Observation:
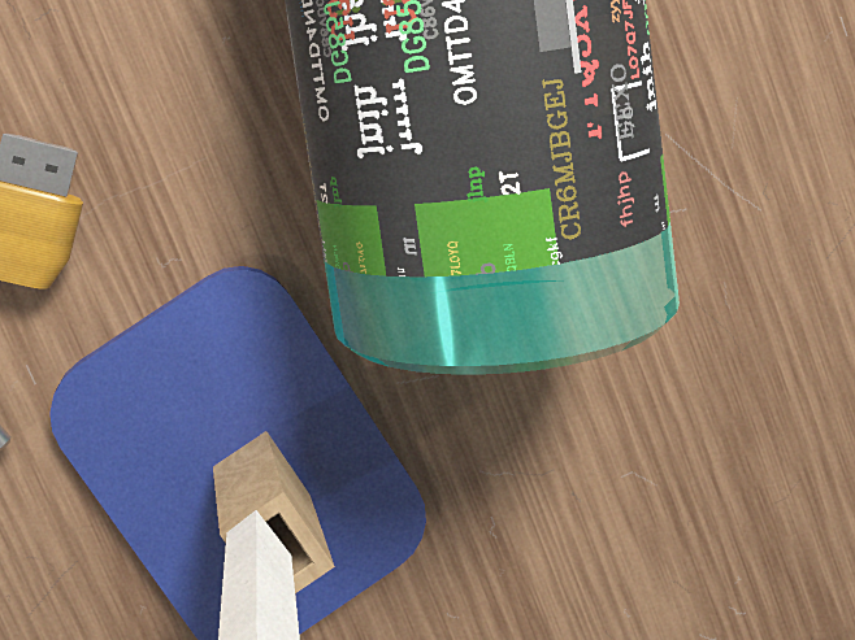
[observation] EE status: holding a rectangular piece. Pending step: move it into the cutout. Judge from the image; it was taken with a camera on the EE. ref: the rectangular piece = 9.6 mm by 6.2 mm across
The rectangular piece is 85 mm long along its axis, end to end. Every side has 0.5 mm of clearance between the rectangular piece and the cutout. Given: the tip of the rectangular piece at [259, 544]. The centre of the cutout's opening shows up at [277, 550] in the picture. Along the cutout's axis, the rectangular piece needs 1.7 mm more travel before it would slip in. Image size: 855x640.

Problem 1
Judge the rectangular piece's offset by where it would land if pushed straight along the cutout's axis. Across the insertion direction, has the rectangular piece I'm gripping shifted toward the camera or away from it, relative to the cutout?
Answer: It has shifted toward the camera.

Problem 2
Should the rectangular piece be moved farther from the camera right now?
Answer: Yes

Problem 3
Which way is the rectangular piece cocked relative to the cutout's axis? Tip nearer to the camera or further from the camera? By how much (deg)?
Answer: further, 6.2°

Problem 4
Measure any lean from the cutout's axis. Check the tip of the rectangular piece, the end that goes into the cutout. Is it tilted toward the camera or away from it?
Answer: Away from it

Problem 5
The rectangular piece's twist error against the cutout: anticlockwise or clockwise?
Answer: The twist error is anticlockwise.

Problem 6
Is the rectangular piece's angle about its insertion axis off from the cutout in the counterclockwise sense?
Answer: Yes.

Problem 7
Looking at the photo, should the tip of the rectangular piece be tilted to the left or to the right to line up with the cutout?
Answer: To the left.

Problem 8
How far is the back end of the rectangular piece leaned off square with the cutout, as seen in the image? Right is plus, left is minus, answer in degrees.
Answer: -3.9°

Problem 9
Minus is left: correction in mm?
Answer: 2.8 mm

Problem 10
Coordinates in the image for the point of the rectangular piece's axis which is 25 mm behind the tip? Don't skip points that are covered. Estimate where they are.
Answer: [260, 617]

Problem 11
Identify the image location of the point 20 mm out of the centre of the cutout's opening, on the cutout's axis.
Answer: [293, 619]

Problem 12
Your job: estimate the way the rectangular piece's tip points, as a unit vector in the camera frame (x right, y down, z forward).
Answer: [-0.01, 0.01, 1.00]

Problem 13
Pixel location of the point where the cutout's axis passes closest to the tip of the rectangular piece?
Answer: [278, 556]

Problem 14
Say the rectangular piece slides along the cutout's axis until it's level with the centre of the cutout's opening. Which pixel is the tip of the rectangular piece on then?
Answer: [258, 539]
